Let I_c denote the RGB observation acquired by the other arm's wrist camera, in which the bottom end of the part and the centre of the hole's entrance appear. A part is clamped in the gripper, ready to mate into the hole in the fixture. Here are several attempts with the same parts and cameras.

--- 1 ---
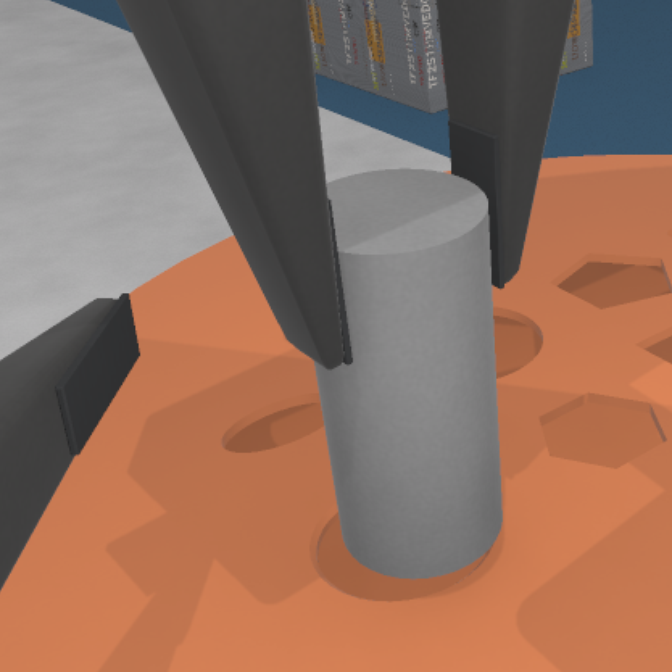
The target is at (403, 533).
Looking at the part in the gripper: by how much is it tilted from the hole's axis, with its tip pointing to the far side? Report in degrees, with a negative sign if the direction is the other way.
3
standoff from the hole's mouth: 6 mm

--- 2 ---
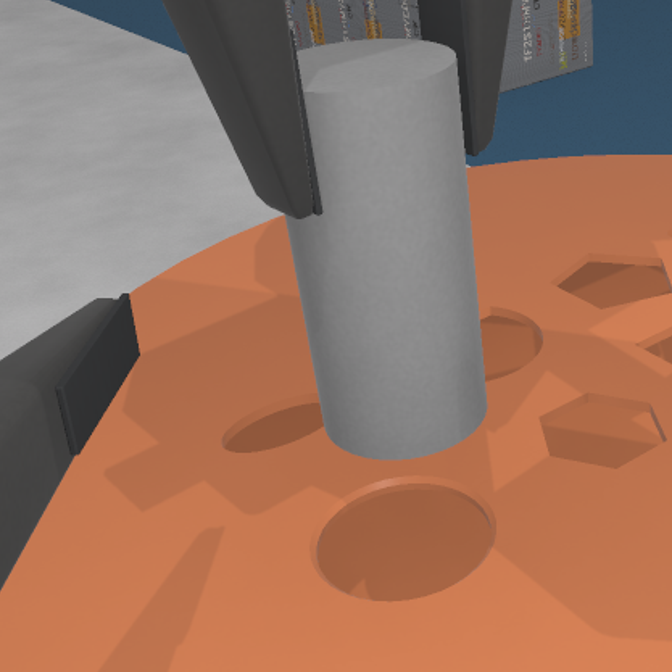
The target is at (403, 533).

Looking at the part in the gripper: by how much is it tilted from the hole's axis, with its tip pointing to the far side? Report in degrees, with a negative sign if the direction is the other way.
0
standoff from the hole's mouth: 22 mm

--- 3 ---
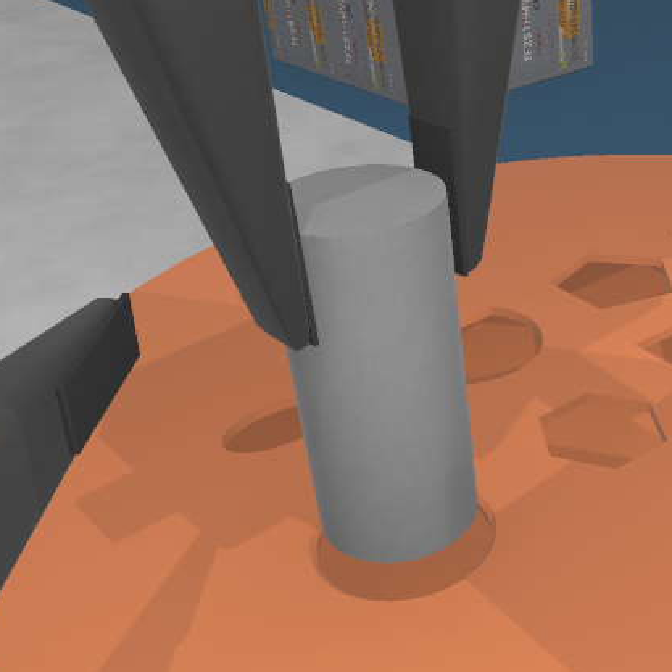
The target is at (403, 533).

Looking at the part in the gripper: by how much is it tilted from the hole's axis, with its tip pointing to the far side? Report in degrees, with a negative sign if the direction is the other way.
0
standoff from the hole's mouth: 5 mm

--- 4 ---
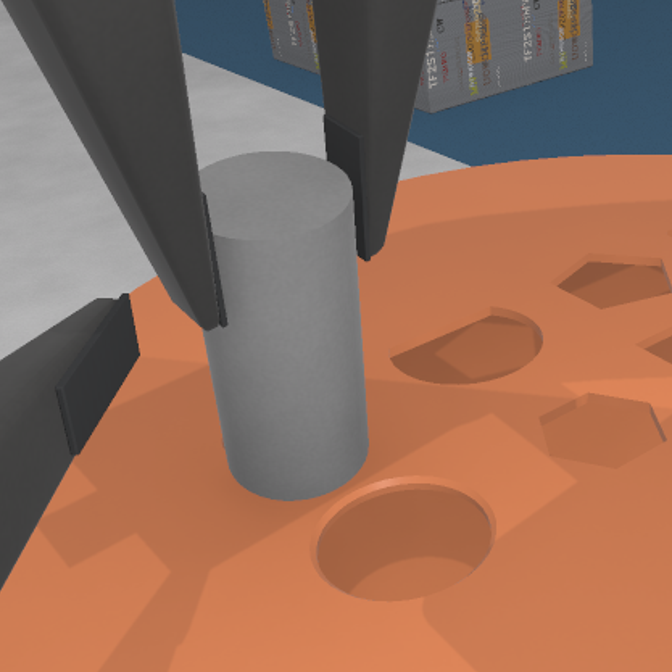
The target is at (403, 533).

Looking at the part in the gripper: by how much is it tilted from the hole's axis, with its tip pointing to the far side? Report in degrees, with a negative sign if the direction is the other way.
10
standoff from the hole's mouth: 2 mm

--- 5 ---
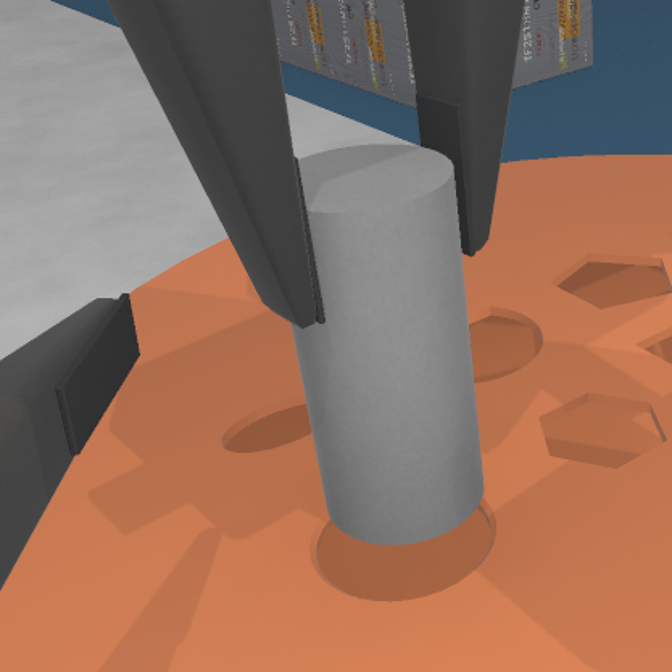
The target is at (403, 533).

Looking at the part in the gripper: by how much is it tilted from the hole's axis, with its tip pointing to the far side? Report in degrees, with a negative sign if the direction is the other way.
0
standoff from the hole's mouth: 8 mm

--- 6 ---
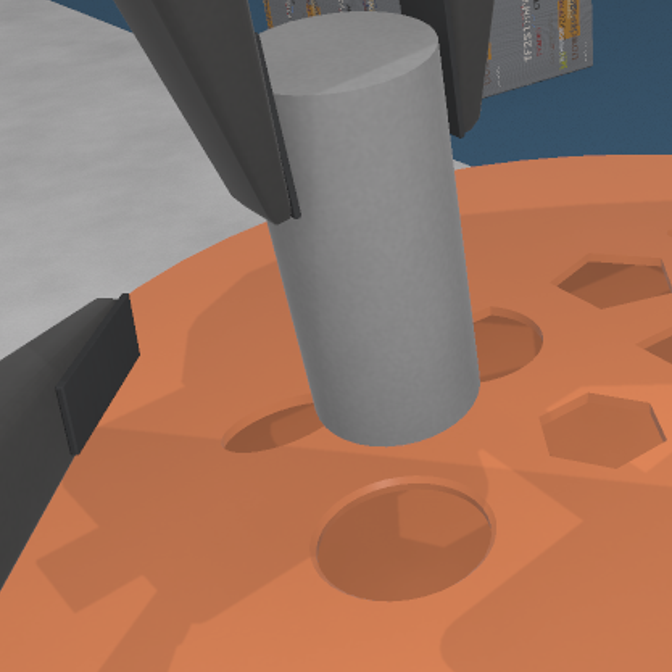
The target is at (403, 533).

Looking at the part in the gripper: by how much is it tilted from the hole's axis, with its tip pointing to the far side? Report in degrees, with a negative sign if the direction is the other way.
8
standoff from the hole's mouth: 26 mm

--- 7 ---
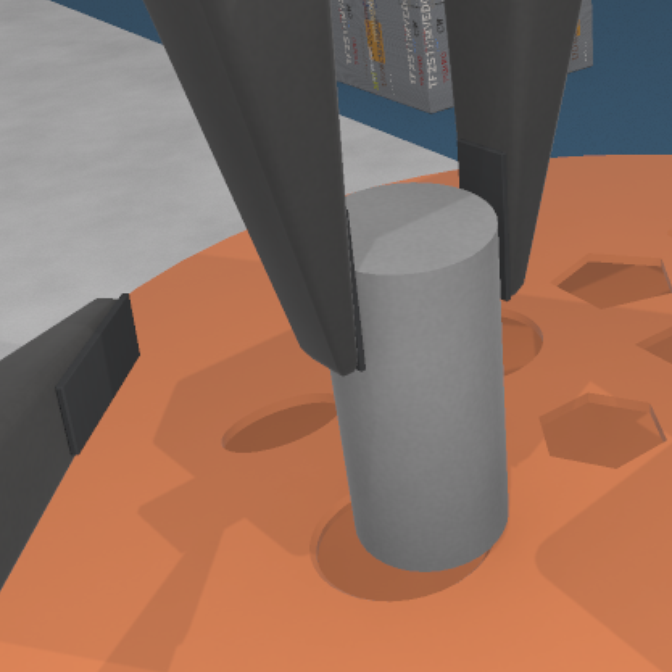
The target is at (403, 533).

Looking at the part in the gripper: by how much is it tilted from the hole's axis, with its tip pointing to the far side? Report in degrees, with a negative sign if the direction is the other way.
6
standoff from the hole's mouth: 2 mm

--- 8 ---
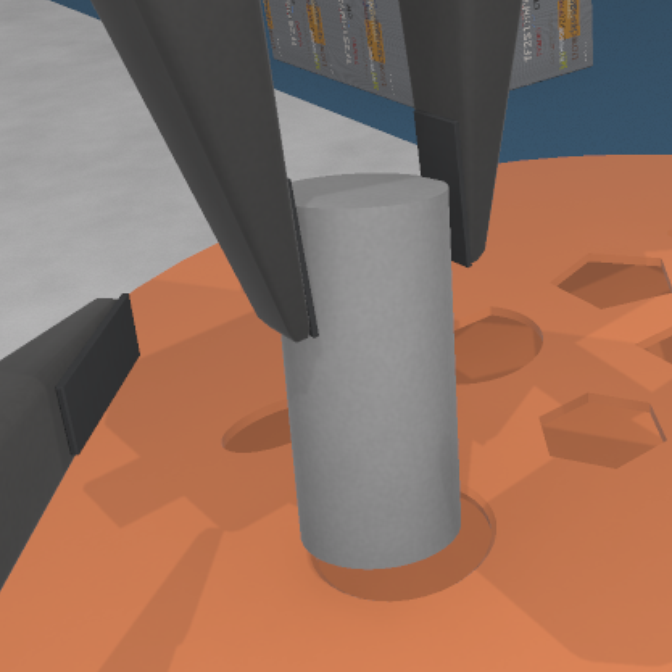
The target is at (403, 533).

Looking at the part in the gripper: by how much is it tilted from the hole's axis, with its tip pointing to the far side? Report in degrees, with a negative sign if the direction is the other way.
-10
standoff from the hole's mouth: 5 mm
